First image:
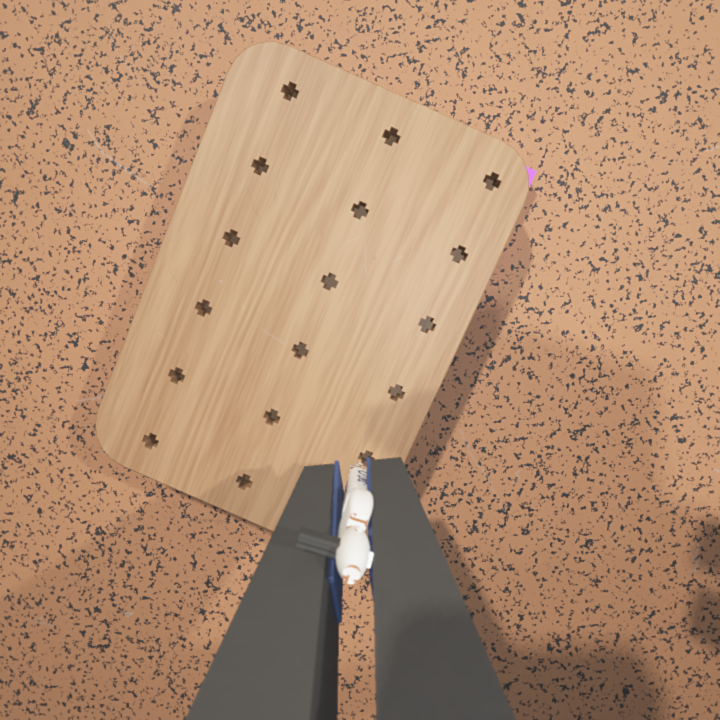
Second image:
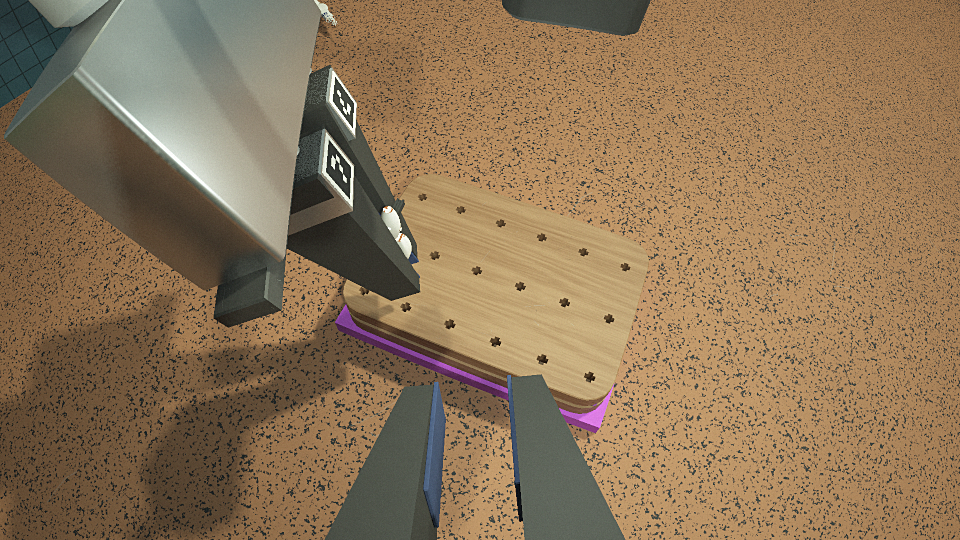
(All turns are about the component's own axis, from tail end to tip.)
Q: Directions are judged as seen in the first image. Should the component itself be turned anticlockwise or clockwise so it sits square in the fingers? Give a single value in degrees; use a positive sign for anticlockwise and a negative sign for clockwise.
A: 24

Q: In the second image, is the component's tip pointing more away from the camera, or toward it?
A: away
